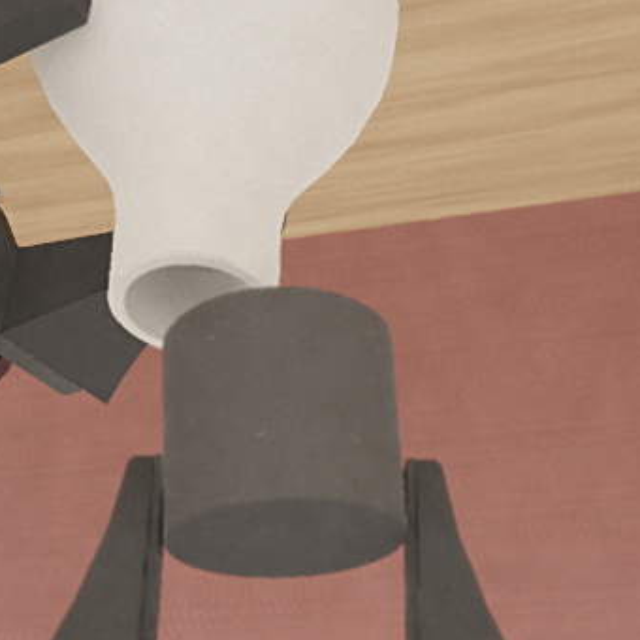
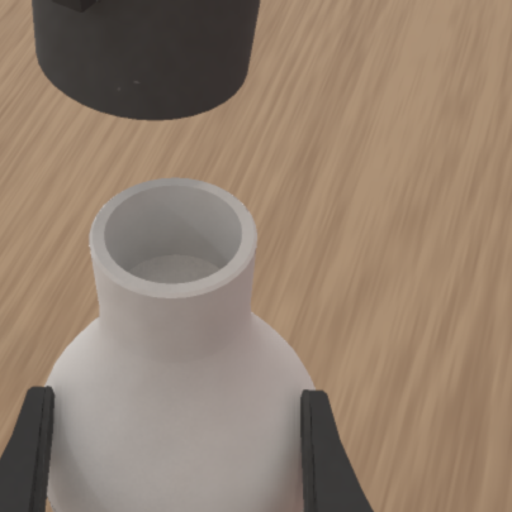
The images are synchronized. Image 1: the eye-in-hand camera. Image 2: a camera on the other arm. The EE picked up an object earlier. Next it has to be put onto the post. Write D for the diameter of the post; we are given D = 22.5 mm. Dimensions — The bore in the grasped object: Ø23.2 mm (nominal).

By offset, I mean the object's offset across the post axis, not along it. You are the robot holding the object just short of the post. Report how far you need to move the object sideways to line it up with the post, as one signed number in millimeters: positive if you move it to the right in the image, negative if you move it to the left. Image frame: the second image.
+2.8 mm
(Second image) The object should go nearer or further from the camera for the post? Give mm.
Nearer, 16.8 mm.
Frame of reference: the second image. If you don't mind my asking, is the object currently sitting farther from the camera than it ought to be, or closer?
farther
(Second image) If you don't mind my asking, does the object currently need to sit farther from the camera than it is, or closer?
closer
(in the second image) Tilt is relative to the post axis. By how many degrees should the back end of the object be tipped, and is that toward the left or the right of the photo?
6°, toward the left.
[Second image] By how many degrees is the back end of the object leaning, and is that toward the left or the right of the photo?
6°, toward the right.
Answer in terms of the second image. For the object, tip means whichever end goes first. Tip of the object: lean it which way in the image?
Right
